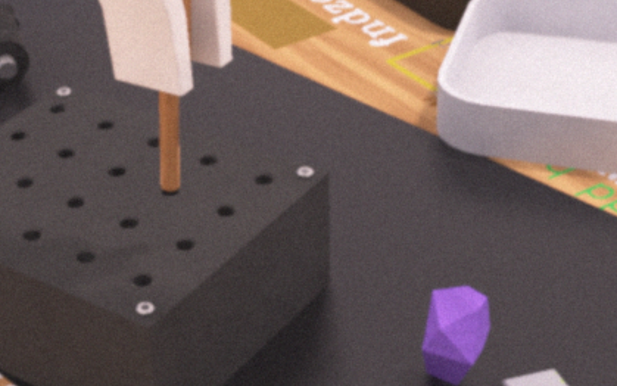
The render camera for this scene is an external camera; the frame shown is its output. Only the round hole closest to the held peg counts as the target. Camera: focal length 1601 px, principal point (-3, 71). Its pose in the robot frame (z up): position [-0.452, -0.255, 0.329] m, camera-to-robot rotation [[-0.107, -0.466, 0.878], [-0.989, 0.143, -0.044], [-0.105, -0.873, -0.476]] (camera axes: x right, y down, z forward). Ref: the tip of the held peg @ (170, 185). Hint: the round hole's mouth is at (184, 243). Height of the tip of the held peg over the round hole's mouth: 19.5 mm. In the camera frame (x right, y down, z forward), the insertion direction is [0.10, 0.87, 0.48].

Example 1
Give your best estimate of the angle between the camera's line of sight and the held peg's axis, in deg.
56
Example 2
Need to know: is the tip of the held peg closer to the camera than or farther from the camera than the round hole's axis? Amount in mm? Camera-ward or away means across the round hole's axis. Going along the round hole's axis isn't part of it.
2.8 mm farther
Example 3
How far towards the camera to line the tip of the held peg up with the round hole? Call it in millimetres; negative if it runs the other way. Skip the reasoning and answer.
2.8
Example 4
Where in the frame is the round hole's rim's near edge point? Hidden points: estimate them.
(185, 249)
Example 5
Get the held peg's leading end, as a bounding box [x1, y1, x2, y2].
[160, 180, 179, 190]
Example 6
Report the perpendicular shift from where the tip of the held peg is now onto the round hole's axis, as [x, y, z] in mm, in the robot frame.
[-3.4, -2.8, 0.0]
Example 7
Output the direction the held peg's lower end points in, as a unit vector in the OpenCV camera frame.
[0.07, 0.87, 0.50]
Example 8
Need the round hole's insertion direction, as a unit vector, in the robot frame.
[0.00, 0.00, -1.00]
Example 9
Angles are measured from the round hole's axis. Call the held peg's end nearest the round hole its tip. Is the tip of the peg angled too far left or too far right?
Too far left
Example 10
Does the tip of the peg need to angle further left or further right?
Further right
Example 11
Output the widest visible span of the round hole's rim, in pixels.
19
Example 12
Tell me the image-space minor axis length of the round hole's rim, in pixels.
11
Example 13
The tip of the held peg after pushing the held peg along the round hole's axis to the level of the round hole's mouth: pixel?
(173, 239)
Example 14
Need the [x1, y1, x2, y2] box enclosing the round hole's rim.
[175, 238, 194, 249]
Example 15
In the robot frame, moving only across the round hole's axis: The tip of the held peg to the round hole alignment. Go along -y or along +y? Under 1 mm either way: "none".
-y
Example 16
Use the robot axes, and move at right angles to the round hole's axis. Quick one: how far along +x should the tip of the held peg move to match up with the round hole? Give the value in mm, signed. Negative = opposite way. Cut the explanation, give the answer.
-3.4
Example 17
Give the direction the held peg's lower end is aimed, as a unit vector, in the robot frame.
[0.03, 0.03, -1.00]
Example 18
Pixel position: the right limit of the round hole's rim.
(194, 243)
